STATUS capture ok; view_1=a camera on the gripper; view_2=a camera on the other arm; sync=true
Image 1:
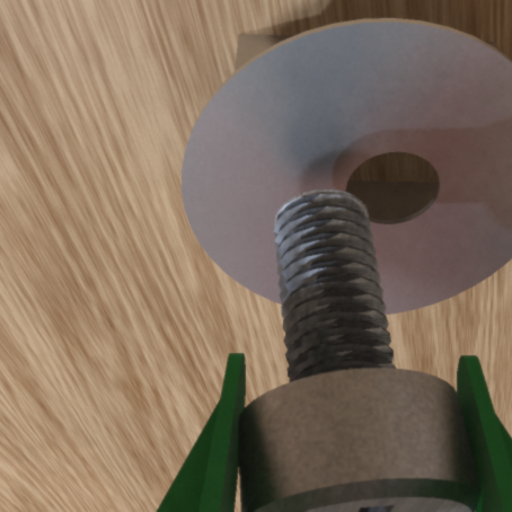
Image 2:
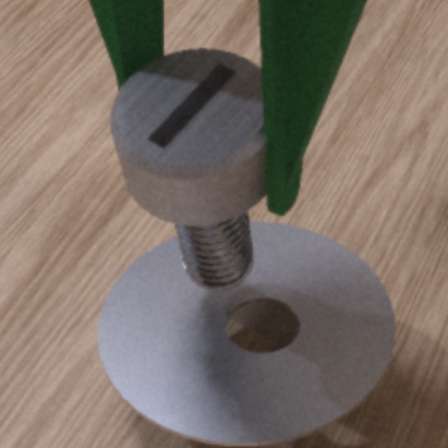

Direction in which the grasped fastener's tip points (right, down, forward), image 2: [0.13, 0.43, 0.89]
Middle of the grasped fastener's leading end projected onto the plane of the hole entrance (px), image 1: (318, 178)
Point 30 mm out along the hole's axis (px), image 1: (410, 288)
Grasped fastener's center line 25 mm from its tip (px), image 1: (335, 323)
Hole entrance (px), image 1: (392, 189)
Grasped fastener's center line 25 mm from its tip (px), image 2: (209, 207)
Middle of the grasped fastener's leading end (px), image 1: (320, 217)
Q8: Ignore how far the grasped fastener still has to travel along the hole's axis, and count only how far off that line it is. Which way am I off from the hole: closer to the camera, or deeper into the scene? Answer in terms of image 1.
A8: Closer to the camera.
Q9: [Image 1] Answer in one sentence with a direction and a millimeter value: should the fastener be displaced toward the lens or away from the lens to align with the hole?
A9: It should be displaced 5.9 mm away from the lens.
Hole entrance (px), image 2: (262, 324)
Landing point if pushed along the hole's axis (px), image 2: (221, 294)
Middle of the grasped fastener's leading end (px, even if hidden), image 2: (219, 262)
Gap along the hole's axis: 12.8 mm
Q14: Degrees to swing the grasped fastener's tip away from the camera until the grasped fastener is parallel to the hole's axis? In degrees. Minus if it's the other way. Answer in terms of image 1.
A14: 12
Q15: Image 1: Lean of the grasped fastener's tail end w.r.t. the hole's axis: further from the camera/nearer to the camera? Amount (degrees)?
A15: 12° further
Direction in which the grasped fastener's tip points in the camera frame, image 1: [-0.10, -0.80, 0.59]
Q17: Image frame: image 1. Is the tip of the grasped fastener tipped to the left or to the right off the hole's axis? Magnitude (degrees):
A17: 3° left
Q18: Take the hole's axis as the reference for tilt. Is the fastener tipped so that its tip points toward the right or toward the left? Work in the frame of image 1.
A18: Its tip points toward the left.
